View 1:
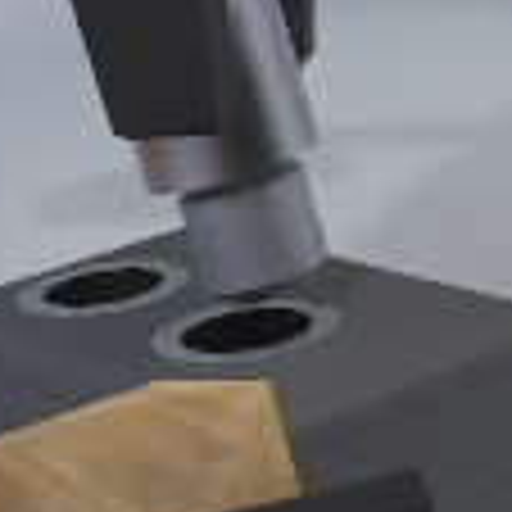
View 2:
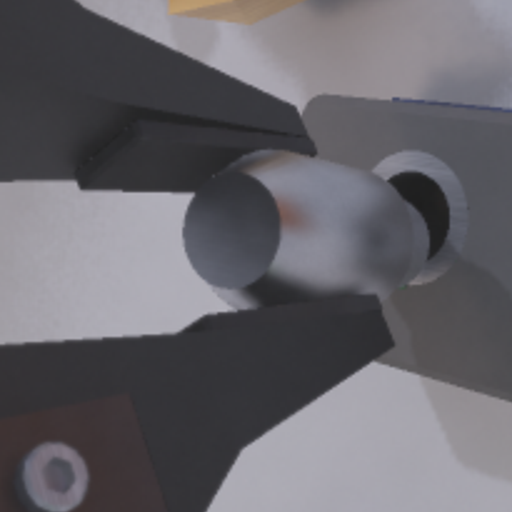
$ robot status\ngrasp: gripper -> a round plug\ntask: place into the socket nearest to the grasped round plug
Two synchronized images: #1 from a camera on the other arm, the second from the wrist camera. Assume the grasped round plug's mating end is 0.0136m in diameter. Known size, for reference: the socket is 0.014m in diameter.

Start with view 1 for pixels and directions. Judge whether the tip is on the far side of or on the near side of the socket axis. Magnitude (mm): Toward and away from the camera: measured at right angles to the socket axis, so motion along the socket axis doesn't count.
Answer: 1.9 mm to the far side
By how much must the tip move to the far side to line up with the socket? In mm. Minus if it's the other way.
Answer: -1.9
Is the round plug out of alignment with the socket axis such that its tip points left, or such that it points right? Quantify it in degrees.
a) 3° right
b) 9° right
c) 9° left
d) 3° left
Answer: b
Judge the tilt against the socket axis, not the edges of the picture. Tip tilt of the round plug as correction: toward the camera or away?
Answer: As correction, the tip should be tilted 5° away from the camera.
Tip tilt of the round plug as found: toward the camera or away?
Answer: As found, the tip is tilted 5° toward the camera.
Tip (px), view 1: [273, 289]
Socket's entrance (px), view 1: [246, 330]
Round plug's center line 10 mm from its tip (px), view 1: [245, 200]
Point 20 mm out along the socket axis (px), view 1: [219, 146]
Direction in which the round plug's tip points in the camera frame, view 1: [0.28, 0.95, 0.14]
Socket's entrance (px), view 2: [409, 217]
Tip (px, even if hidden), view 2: [391, 243]
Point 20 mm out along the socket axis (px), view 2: [325, 218]
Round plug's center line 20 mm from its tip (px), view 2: [325, 238]
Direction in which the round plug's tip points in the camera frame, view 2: [0.40, 0.08, 0.91]
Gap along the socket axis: 3.5 mm
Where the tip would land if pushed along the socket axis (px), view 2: [404, 243]
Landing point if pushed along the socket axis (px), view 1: [277, 320]
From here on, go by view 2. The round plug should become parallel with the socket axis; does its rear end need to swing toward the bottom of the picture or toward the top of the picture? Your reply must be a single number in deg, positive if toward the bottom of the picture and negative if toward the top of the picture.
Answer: 3
